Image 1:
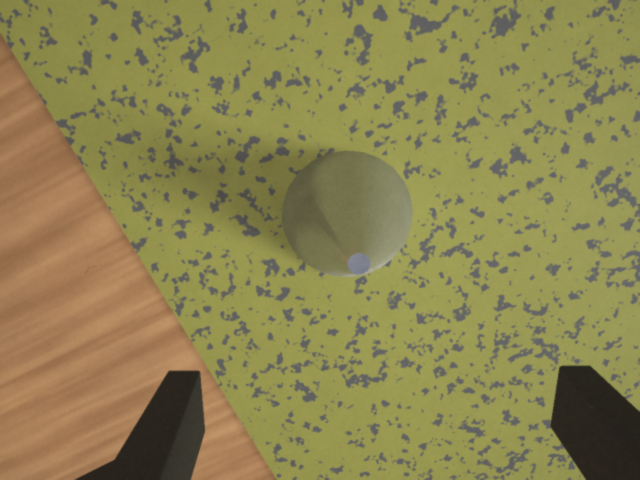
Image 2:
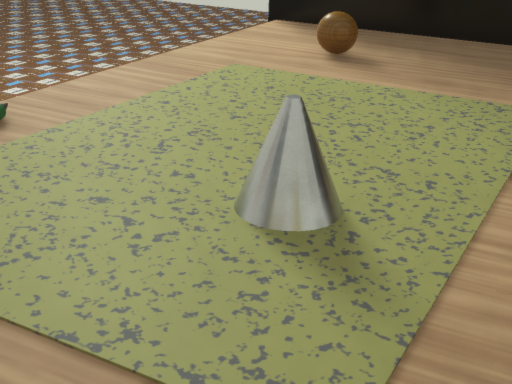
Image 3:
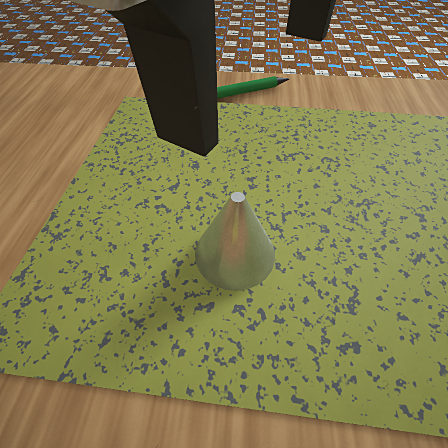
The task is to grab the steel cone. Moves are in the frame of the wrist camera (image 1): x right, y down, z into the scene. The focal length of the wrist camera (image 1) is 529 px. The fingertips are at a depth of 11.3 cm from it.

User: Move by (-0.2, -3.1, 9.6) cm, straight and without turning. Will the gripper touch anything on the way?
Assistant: No

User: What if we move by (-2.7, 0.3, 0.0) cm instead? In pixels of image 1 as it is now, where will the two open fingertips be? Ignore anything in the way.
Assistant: (74, 414) and (427, 409)

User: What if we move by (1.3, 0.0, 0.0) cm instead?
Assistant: (262, 402) and (613, 397)
